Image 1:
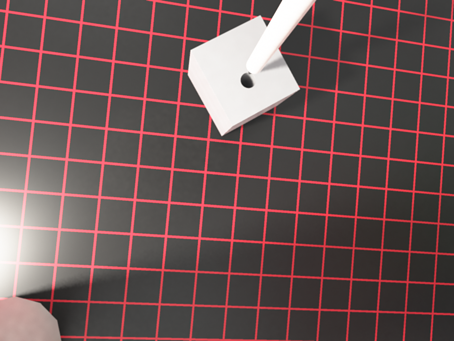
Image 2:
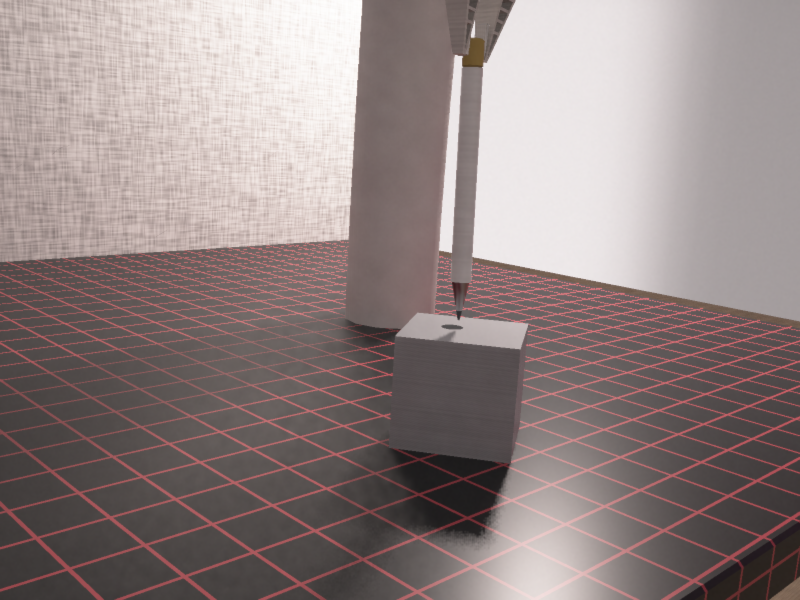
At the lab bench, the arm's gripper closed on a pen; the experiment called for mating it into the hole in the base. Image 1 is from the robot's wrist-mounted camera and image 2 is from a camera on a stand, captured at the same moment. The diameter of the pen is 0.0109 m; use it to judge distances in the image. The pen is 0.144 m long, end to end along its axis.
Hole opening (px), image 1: (248, 80)
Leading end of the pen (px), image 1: (249, 73)
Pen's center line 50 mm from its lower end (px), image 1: (264, 51)
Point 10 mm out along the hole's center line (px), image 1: (251, 76)
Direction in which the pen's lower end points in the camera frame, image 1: [-0.11, -0.03, 0.99]
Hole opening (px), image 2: (452, 327)
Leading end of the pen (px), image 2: (458, 320)
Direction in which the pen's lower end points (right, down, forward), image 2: [-0.05, 0.99, 0.14]
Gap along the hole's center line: 4.5 mm
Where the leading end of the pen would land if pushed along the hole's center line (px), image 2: (457, 328)
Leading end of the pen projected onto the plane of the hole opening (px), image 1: (248, 75)

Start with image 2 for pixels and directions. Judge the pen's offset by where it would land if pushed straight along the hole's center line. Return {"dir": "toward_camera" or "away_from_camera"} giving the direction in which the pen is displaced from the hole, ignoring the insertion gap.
{"dir": "toward_camera"}

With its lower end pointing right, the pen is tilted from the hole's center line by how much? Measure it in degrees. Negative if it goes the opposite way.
1

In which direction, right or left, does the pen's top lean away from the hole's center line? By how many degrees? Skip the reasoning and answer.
Left, 1 degree

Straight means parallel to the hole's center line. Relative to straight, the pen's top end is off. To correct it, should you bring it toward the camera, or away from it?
toward

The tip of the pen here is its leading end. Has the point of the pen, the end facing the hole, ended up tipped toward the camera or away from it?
Toward the camera
